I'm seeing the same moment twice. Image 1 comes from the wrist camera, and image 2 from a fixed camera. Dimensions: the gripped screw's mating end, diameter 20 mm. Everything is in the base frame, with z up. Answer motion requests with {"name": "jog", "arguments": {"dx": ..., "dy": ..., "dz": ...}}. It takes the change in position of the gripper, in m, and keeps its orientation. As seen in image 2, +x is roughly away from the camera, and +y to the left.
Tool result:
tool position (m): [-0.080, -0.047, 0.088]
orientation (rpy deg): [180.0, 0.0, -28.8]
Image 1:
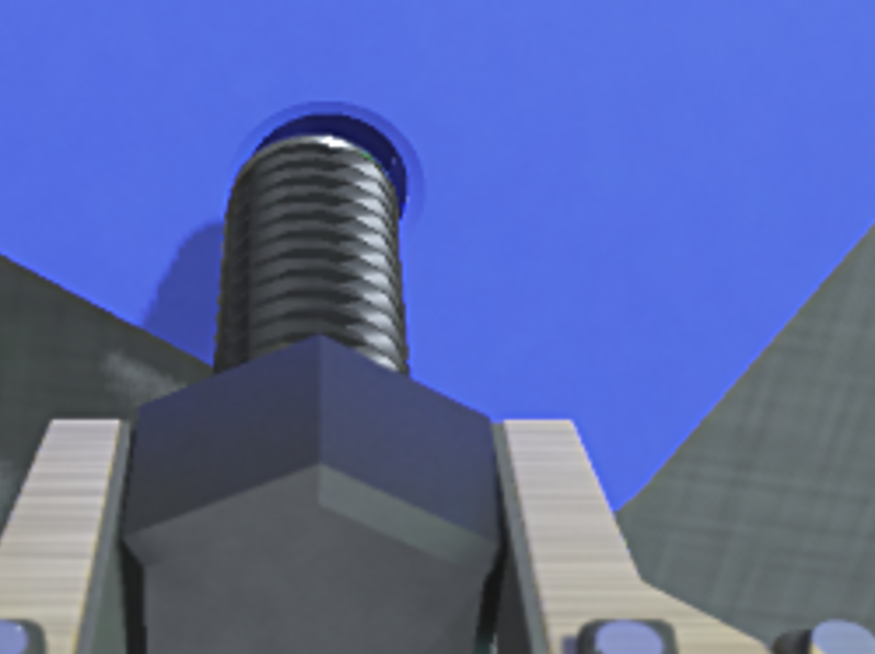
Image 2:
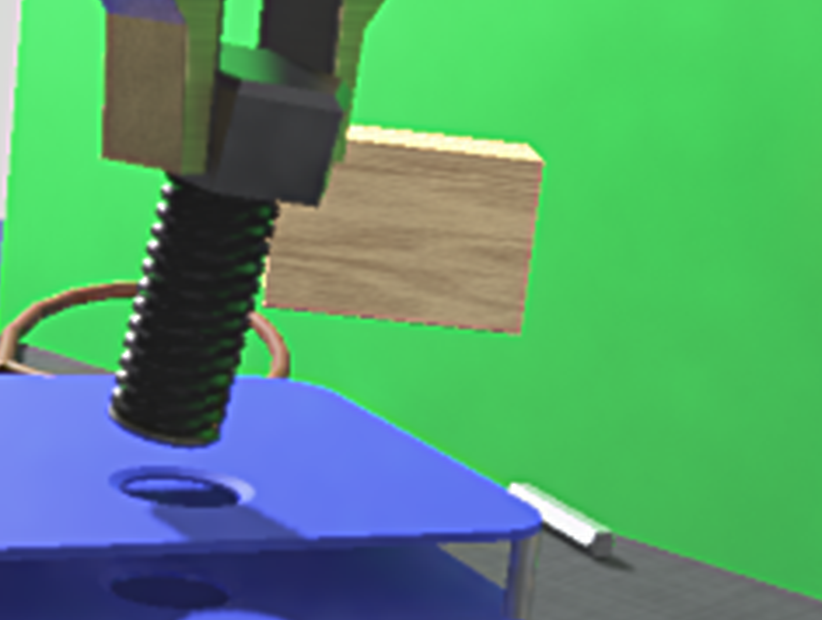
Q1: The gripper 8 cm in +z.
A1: {"name": "jog", "arguments": {"dx": 0.000, "dy": 0.000, "dz": 0.080}}
